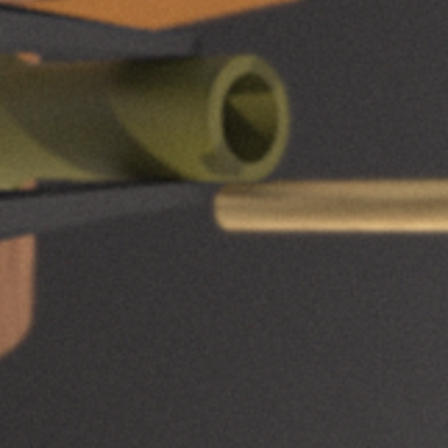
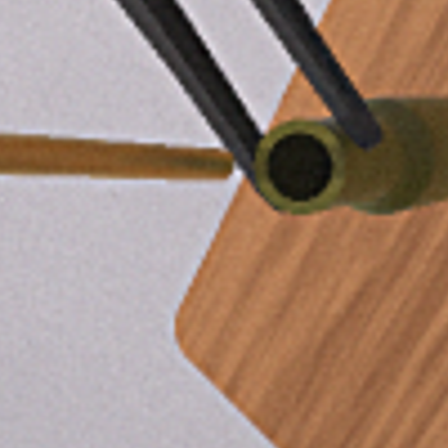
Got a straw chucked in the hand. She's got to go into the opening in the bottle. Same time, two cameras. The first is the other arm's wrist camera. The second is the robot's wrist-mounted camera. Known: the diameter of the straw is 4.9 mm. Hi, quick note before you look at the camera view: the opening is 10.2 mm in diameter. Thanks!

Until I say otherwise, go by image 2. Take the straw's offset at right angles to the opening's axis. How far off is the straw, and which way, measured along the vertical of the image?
1.7 mm toward the top
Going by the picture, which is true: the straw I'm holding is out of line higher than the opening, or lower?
higher
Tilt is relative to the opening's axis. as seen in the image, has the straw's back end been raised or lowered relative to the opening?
it's been raised.
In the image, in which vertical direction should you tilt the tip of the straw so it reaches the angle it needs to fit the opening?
Up
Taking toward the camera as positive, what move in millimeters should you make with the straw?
11.3 mm
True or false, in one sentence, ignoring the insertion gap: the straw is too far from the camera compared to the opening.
True, it is too far from the camera.
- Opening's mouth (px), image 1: [251, 118]
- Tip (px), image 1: [231, 205]
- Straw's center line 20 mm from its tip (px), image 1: [393, 204]
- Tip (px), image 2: [219, 165]
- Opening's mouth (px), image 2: [299, 167]
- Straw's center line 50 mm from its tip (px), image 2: [68, 157]
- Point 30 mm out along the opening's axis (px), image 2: [226, 177]
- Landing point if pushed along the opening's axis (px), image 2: [225, 164]
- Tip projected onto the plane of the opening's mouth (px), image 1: [210, 205]
